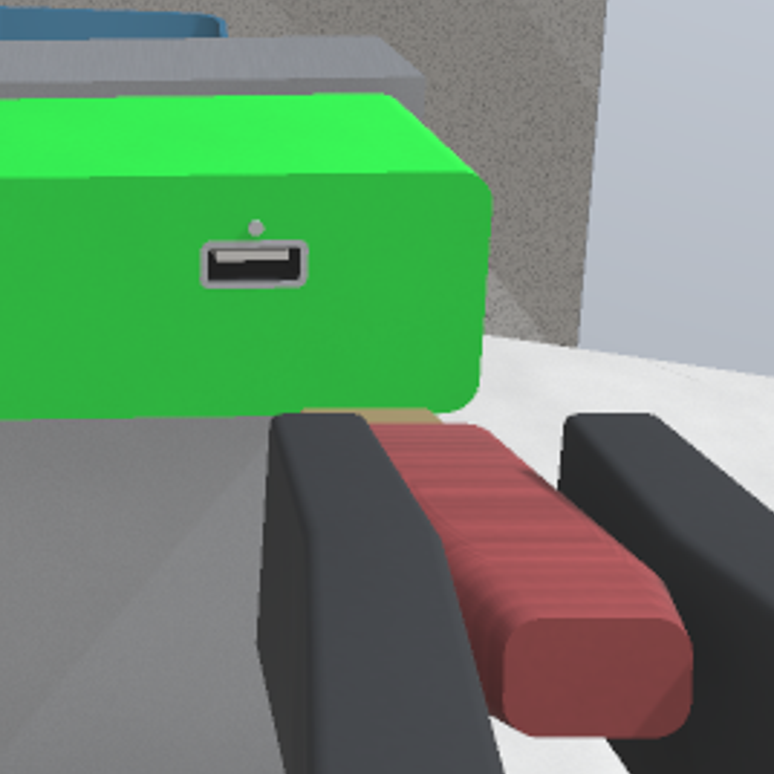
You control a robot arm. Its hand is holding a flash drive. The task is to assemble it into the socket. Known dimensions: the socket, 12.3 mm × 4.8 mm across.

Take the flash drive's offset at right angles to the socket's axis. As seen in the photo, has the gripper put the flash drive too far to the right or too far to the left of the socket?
It has put it too far to the left.

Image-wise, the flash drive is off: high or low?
High

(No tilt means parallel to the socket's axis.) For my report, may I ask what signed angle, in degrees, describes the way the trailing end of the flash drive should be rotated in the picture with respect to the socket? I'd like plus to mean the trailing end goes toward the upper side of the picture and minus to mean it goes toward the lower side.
-9°
